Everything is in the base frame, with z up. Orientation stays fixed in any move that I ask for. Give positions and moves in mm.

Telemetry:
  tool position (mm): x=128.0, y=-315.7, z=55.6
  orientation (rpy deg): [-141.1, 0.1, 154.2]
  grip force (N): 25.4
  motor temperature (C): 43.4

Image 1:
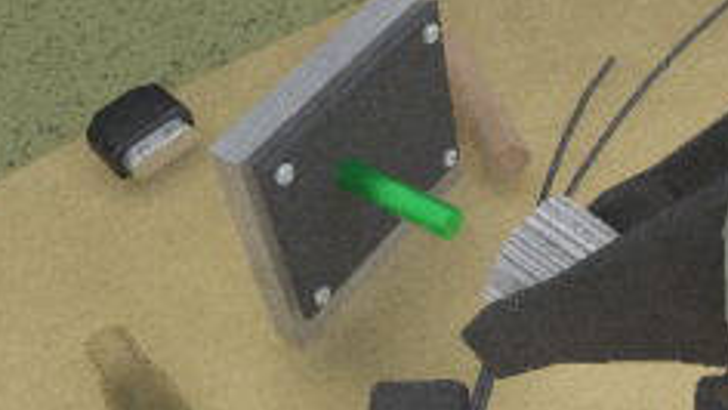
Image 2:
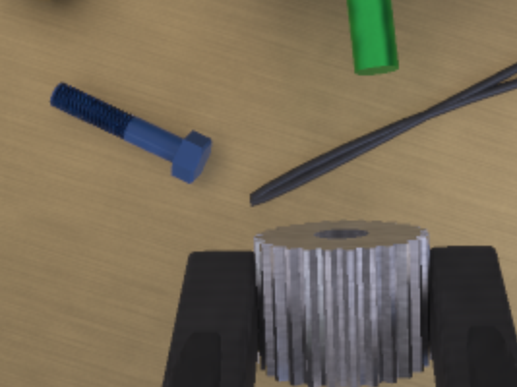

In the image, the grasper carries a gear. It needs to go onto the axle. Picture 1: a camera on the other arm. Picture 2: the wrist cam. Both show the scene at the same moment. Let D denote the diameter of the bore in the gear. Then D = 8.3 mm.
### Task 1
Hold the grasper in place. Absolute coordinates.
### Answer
x=128.0, y=-315.7, z=55.6
